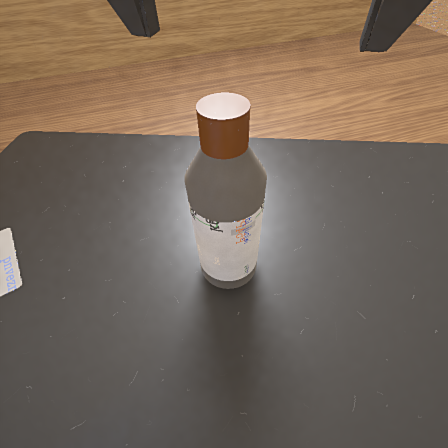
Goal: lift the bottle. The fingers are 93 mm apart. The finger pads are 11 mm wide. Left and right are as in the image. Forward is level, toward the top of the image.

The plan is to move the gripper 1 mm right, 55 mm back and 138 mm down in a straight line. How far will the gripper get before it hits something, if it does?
About 93 mm
